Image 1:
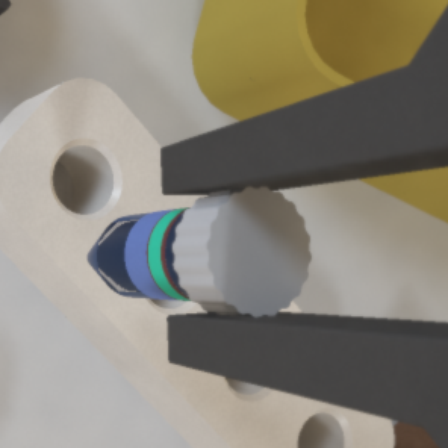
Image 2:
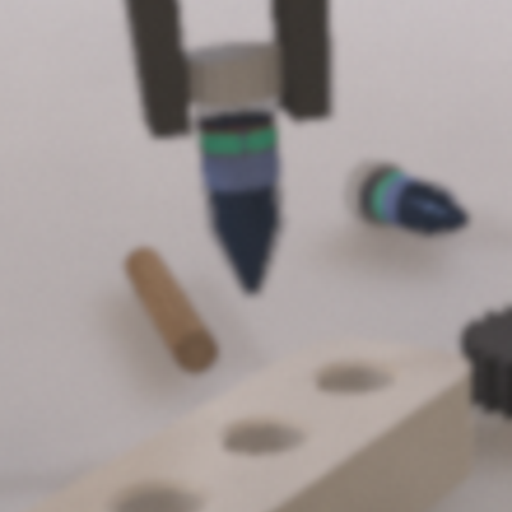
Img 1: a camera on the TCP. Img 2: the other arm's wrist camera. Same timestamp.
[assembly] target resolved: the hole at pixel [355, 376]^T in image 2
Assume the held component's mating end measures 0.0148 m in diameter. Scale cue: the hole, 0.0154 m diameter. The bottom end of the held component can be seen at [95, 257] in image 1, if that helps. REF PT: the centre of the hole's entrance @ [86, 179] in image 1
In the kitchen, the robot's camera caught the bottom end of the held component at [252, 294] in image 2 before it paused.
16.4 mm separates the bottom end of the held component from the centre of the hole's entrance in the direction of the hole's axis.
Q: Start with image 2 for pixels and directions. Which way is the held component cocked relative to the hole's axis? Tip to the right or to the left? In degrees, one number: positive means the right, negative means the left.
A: 0

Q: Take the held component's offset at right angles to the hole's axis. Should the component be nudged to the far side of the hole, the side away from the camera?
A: No

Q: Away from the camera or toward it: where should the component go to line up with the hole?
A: Toward it

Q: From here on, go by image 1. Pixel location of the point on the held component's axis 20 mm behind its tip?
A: [154, 255]

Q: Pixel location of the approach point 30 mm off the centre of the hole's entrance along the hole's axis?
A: [168, 160]

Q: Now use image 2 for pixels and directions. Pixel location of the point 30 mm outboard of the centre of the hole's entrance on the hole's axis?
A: [345, 224]

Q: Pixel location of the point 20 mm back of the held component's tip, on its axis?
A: [243, 192]

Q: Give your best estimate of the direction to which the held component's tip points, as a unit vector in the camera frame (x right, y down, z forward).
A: [0.08, 0.90, 0.43]

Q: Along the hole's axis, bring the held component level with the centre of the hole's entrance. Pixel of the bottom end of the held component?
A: [259, 374]

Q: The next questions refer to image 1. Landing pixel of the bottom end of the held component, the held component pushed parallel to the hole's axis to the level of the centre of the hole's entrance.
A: [56, 259]

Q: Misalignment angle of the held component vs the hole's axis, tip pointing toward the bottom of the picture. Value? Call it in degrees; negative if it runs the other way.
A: 0
